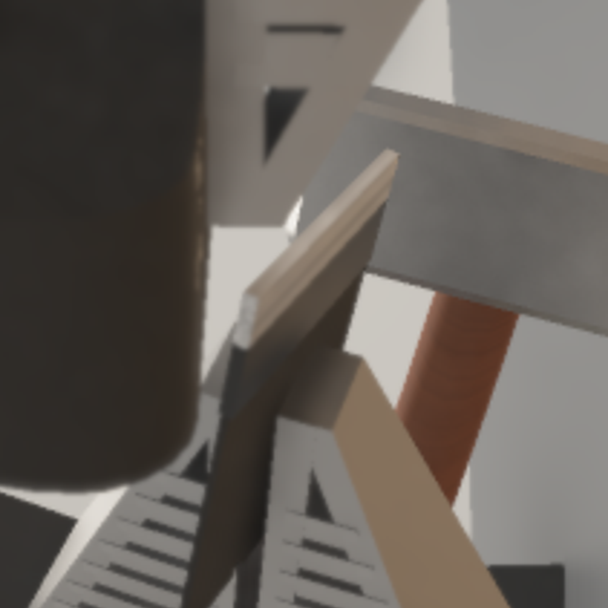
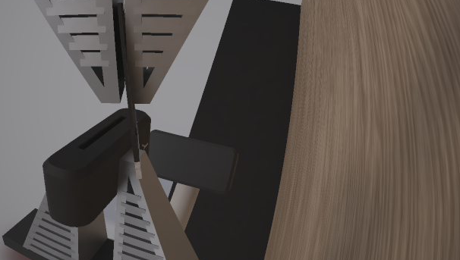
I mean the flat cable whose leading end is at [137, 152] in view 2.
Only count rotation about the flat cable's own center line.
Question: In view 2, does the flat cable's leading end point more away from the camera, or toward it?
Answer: Away
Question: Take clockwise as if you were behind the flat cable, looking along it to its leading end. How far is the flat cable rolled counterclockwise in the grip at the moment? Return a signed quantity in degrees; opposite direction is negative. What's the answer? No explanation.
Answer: +7.0
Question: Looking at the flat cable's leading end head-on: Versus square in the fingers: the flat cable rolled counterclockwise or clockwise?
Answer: Clockwise
